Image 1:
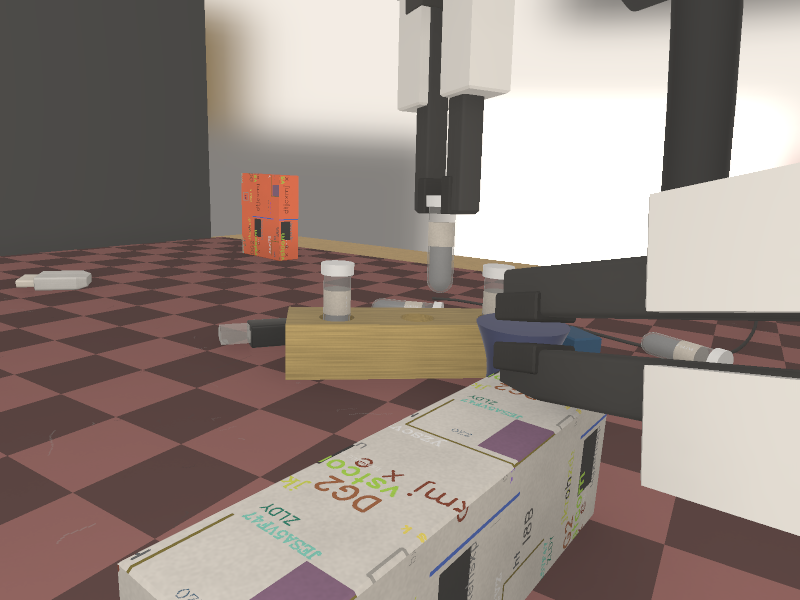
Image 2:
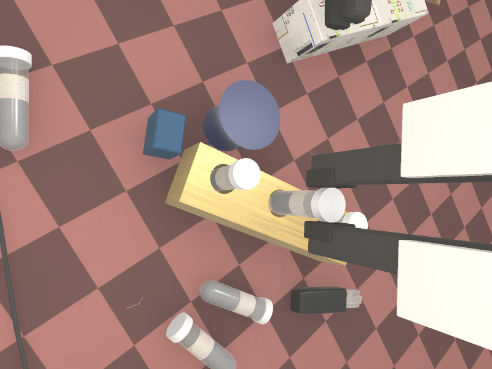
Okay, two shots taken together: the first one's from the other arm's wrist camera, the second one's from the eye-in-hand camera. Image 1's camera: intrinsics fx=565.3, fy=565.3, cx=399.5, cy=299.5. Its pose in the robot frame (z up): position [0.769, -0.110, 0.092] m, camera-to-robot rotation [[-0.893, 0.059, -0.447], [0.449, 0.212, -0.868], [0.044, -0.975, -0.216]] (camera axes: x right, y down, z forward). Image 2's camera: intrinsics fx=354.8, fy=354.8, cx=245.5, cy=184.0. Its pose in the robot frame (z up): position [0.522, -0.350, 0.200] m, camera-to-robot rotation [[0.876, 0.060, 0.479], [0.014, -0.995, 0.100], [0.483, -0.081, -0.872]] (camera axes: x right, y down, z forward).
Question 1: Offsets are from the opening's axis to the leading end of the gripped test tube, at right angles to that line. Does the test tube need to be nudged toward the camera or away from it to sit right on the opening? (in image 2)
Away from it

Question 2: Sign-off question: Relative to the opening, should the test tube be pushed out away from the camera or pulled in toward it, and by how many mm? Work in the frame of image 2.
Out away from the camera, 11.5 mm

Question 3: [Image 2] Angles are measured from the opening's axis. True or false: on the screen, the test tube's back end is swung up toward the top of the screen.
False

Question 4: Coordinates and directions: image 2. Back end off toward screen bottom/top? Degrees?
Toward screen bottom, 4°
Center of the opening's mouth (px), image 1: (417, 317)
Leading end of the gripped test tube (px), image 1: (439, 292)
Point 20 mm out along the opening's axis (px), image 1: (419, 276)
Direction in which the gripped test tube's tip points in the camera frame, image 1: [-0.02, 0.99, 0.16]
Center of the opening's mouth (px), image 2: (279, 203)
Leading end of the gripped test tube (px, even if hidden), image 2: (274, 202)
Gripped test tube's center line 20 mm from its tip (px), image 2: (296, 203)
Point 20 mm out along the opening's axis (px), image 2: (300, 202)
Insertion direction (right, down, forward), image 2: [-0.48, 0.08, 0.87]
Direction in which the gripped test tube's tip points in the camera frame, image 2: [-0.47, 0.02, 0.88]
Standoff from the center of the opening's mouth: 11.6 mm
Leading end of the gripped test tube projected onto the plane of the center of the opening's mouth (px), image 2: (263, 202)
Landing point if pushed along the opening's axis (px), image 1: (438, 315)
